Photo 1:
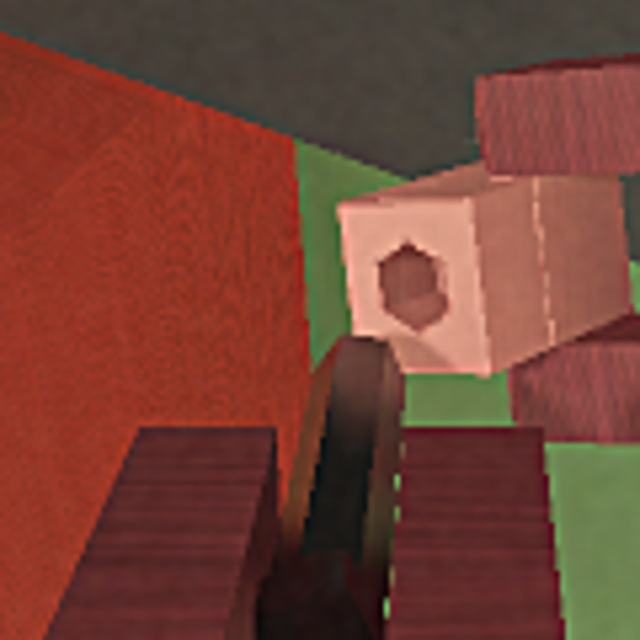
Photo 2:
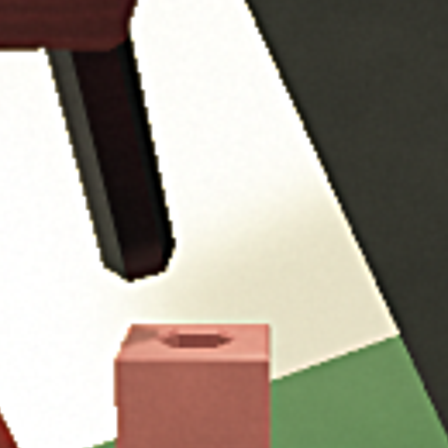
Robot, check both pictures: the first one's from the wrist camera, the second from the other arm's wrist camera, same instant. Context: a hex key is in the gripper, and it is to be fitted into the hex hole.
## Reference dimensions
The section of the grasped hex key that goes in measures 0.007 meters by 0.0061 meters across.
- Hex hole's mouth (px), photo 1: (410, 288)
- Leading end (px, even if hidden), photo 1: (360, 372)
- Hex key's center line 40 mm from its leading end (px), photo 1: (326, 591)
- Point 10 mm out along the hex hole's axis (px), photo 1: (334, 315)
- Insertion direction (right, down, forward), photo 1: [0.56, -0.15, 0.82]
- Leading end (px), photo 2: (140, 259)
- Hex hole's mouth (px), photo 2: (196, 337)
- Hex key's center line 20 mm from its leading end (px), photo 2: (97, 79)
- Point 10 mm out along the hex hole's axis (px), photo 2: (194, 230)
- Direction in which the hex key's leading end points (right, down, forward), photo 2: [0.10, 0.70, 0.70]
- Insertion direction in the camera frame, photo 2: [0.00, 0.98, 0.22]
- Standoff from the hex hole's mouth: 7.2 mm
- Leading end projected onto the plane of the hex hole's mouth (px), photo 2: (142, 337)
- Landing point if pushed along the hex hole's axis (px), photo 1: (414, 350)
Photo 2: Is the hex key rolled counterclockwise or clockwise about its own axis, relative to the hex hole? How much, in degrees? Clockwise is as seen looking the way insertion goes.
Counterclockwise, 15°
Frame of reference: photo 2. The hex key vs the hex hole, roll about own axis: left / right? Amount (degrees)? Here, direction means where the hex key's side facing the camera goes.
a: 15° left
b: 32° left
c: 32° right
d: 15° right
d
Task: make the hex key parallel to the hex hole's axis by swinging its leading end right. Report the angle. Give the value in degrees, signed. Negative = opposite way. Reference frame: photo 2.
-8
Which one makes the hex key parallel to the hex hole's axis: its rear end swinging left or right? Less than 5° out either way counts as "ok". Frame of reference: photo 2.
Right
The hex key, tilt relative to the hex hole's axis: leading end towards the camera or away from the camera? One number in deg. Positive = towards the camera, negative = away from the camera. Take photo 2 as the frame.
-32
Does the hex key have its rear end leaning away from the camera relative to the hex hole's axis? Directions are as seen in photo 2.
No
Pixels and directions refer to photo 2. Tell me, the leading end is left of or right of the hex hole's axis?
Left
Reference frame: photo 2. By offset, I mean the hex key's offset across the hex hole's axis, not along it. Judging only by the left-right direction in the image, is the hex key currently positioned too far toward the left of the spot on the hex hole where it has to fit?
Yes
